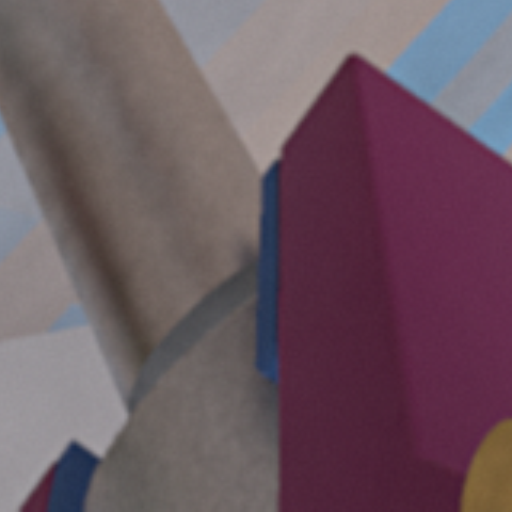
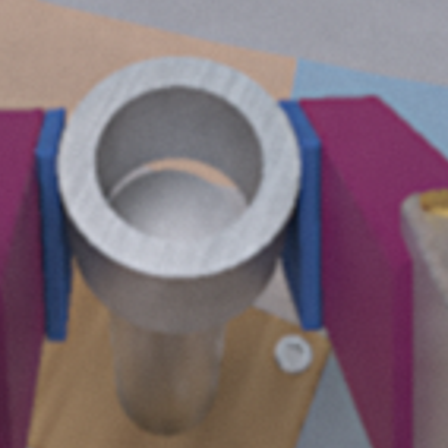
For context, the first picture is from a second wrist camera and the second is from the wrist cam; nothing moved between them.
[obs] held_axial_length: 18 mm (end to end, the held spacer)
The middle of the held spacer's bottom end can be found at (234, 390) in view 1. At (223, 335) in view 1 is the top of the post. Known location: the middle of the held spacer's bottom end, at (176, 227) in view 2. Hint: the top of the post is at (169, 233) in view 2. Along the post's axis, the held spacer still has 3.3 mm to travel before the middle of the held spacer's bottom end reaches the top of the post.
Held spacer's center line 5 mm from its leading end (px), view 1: (269, 462)
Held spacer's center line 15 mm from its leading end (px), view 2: (178, 172)
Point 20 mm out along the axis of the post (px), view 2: (170, 159)
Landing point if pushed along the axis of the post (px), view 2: (176, 238)
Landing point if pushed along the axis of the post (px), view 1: (211, 345)
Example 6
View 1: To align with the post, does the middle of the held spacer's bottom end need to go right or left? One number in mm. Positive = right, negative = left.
1.1
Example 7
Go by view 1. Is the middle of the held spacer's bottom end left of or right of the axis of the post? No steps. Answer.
Left
